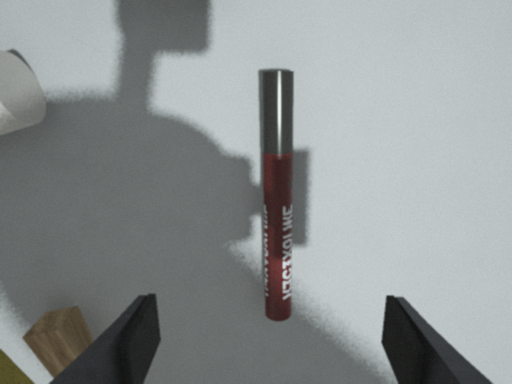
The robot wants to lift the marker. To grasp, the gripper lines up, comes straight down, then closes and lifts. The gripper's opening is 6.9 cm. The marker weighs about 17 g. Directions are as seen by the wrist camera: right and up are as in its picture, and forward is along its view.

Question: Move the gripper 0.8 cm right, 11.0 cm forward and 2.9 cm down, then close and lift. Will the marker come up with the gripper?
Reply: Yes.

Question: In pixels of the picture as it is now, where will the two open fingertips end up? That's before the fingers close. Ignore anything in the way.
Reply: [218, 303] and [332, 303]
